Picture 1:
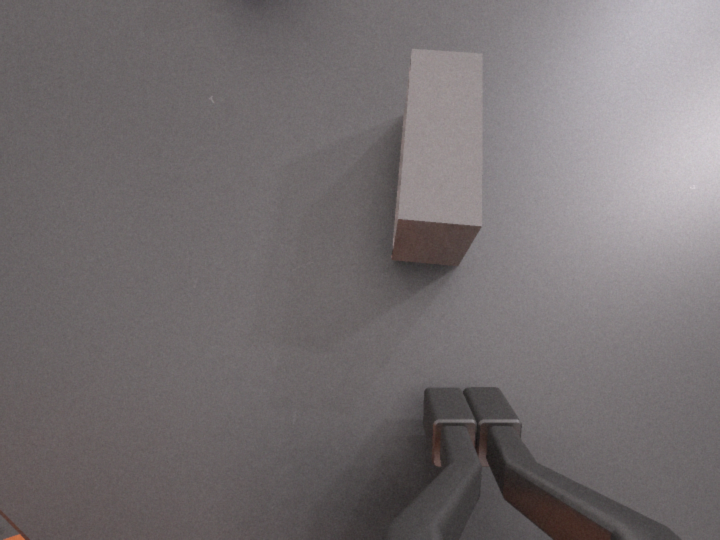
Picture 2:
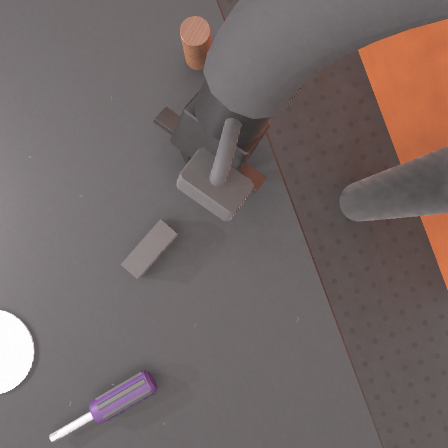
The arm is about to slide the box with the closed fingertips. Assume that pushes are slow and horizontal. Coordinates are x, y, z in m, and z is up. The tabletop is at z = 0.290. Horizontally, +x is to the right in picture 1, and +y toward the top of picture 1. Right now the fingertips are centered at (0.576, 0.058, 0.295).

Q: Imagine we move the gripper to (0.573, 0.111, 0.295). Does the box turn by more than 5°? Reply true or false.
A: false
